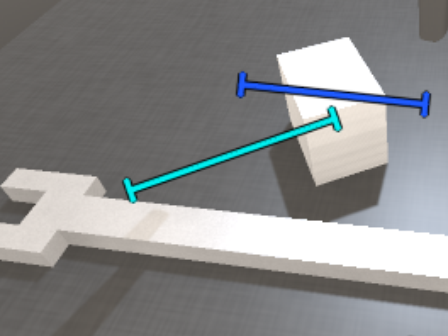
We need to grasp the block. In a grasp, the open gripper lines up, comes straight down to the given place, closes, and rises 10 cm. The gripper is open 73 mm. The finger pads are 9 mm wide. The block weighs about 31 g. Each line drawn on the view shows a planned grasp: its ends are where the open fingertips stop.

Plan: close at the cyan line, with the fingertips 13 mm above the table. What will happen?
A finger hits the block on the way in.
